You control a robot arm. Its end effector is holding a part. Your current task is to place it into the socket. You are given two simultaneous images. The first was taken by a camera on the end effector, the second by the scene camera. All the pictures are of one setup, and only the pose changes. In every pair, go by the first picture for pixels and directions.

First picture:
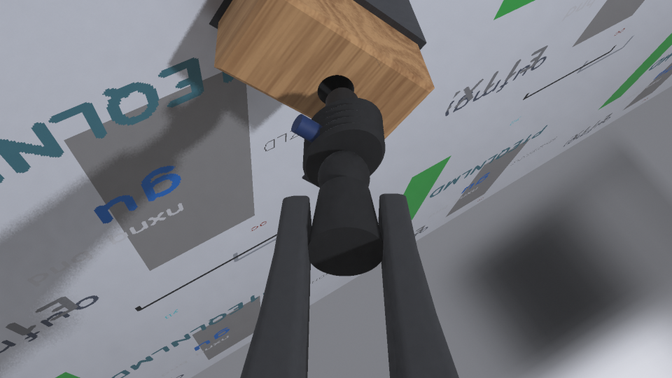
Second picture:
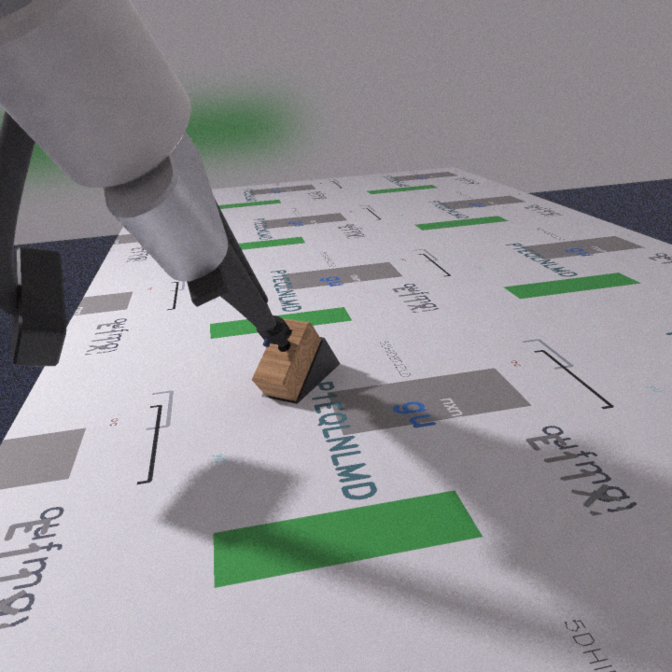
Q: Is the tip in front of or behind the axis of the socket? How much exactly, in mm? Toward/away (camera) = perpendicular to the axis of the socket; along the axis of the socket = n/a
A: Behind, 0.7 mm
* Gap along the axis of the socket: 3.2 mm

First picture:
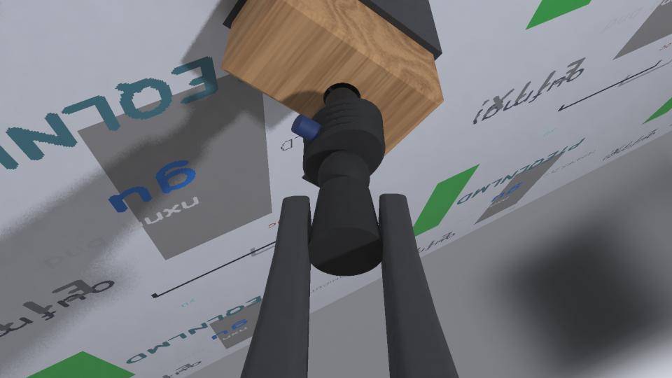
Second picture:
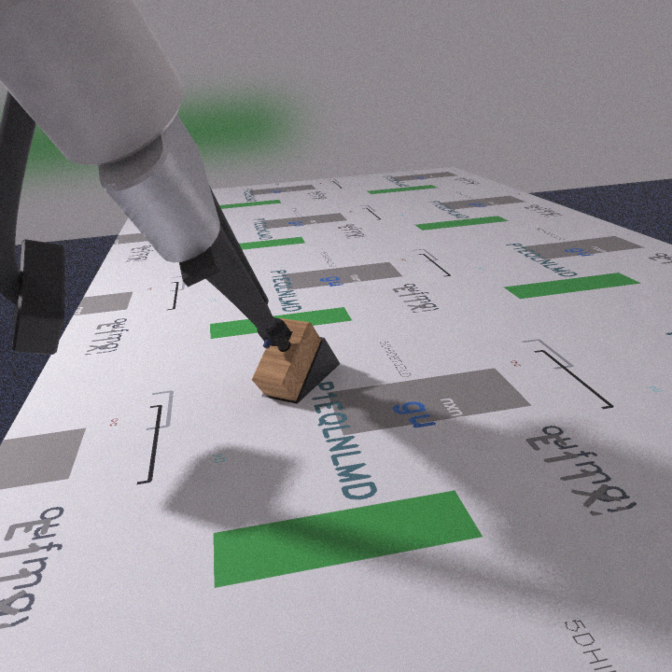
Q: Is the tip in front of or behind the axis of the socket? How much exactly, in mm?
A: 0.0 mm
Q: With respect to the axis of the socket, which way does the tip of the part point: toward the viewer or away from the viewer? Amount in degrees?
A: 0 deg
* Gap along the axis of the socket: 0.2 mm
